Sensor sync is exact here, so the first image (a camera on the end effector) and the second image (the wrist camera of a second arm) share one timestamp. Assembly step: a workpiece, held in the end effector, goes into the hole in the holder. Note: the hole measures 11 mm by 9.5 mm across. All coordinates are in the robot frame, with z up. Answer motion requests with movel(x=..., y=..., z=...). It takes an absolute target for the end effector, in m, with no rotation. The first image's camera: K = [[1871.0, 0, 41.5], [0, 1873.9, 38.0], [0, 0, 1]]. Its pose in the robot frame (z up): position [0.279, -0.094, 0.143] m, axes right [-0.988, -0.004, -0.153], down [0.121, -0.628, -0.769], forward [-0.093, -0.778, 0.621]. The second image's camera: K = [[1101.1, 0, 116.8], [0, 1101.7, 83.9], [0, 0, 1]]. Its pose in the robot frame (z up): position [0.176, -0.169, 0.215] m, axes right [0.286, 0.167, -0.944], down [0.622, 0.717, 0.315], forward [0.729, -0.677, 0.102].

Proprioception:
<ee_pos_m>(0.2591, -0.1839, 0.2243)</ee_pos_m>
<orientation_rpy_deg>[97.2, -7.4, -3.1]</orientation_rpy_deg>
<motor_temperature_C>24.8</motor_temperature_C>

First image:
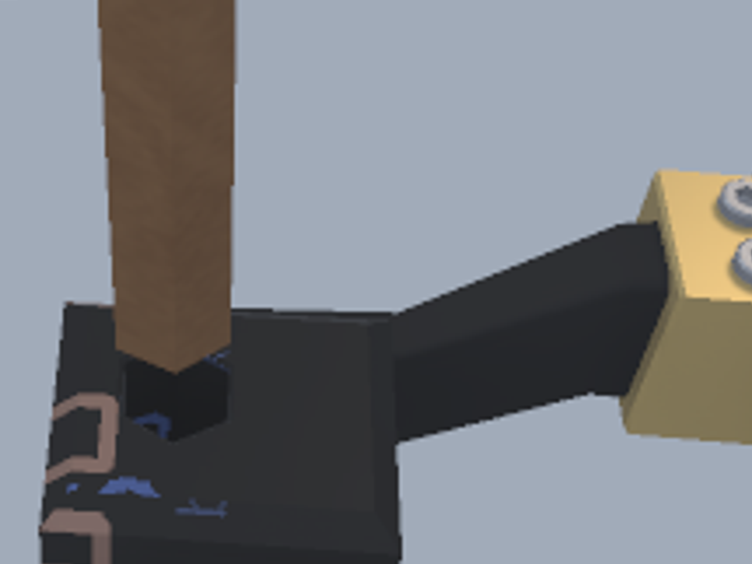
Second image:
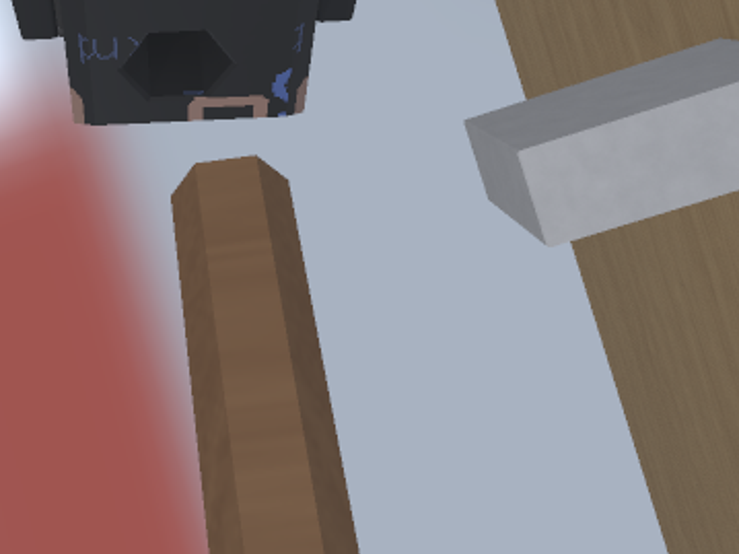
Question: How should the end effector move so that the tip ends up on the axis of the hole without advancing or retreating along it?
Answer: movel(x=0.2577, y=-0.1844, z=0.2278)
